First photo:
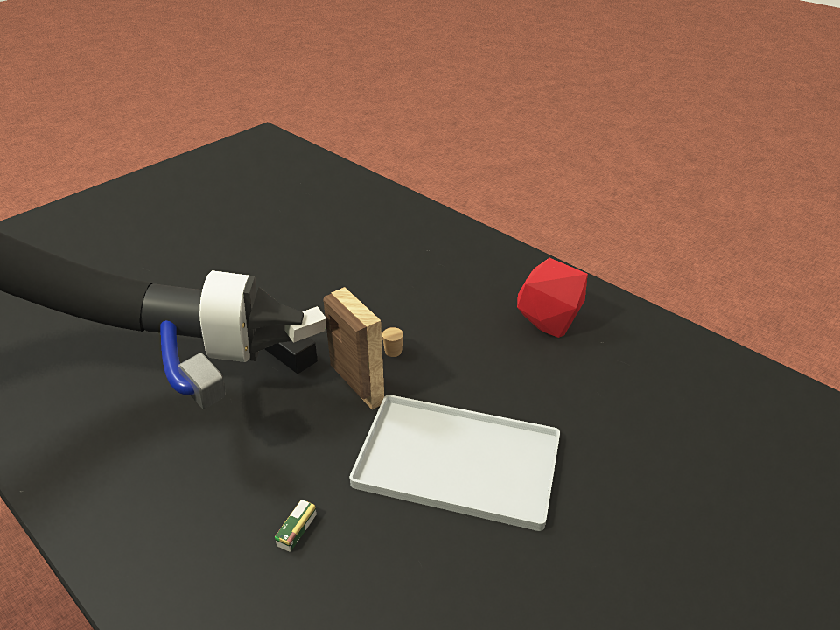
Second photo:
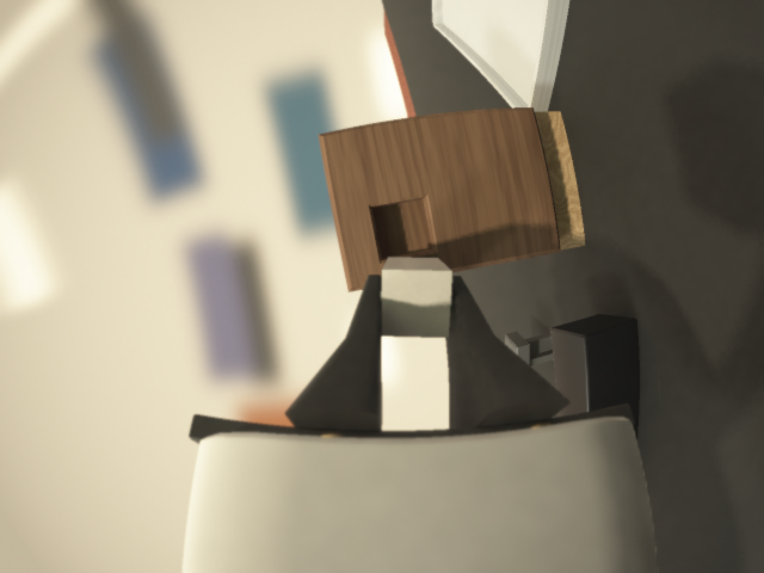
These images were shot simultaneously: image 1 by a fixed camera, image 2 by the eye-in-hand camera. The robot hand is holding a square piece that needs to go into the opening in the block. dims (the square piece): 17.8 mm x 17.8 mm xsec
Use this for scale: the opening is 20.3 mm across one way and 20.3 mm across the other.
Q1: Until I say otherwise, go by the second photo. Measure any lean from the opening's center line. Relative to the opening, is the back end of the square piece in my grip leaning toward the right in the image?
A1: No

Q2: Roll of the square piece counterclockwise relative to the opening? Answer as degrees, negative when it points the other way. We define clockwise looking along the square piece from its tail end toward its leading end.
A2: -11

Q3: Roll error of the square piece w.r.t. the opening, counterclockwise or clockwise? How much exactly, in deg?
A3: clockwise, 11°

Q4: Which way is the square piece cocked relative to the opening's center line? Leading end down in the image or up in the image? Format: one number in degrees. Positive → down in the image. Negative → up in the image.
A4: -1

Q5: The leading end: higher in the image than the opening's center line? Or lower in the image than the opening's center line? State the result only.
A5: lower

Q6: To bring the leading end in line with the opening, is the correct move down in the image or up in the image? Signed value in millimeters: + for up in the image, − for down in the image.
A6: 19.3

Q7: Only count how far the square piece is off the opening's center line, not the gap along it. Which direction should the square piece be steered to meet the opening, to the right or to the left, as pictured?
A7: It should be steered to the left.

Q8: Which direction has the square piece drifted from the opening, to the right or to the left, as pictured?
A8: It has drifted to the right.
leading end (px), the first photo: x=321, y=318
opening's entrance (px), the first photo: x=334, y=328
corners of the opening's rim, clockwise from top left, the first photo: x=328, y=314, x=339, y=325, x=341, y=341, x=330, y=330
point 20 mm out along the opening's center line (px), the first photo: x=316, y=336
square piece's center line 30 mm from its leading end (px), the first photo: x=293, y=328
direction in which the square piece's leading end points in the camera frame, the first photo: [0.81, -0.31, 0.50]
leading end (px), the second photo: x=412, y=282
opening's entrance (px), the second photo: x=403, y=228
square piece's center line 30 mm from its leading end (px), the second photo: x=415, y=300
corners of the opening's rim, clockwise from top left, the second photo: x=371, y=206, x=425, y=196, x=435, y=250, x=381, y=260
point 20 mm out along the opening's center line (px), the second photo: x=408, y=227
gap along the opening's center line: 3.7 mm
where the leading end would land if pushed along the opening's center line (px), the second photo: x=411, y=280
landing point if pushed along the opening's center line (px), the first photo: x=324, y=317

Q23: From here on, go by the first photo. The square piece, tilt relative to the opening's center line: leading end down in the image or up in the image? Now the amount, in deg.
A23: down, 3°

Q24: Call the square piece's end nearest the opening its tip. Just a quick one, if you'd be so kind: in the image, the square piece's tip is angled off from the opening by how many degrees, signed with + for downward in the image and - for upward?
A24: +3°

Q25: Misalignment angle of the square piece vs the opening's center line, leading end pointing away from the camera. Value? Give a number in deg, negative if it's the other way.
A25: 3
